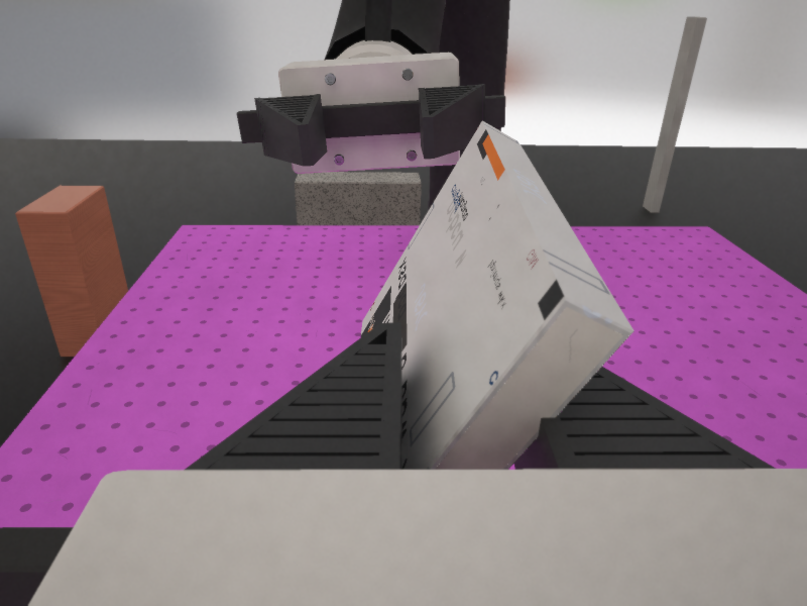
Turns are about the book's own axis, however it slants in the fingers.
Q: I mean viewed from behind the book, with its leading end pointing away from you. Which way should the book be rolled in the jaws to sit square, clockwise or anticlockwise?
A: Anticlockwise

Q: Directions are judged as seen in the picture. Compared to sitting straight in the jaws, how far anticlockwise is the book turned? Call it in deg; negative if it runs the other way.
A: -29

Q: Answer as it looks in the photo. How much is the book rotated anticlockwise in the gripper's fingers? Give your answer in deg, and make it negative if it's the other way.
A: -29

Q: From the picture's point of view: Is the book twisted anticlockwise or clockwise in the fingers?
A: Clockwise
